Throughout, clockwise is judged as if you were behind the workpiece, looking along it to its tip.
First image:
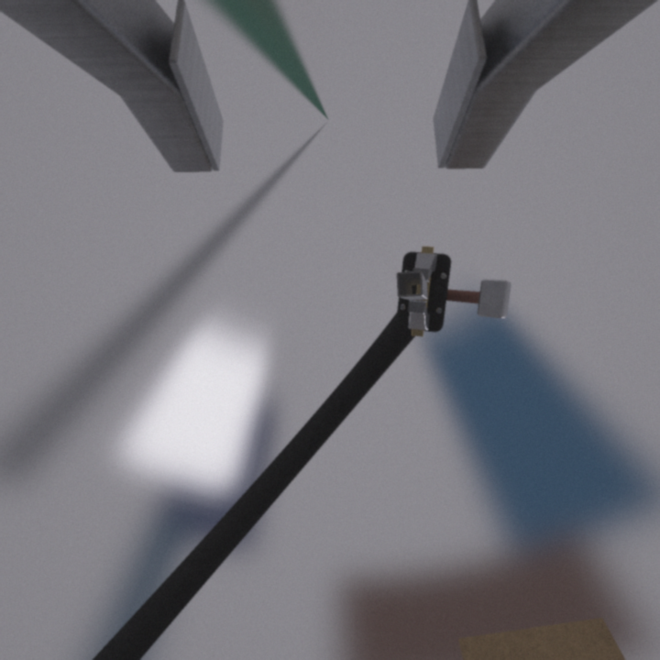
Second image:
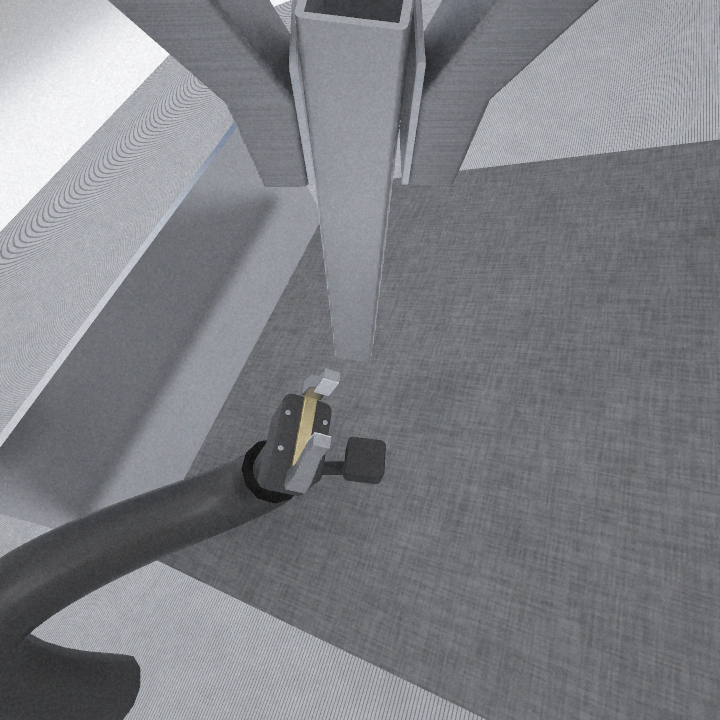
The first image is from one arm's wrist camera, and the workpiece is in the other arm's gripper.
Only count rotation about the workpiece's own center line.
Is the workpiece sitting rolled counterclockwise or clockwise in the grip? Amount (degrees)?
Clockwise, 9°
